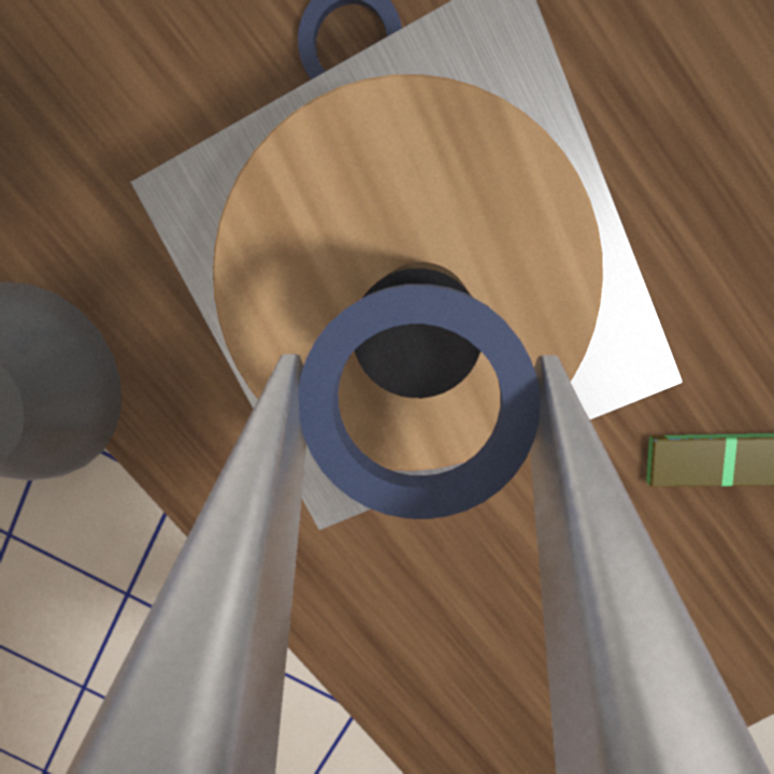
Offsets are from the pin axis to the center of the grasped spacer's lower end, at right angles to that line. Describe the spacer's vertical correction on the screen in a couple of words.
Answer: Move it up
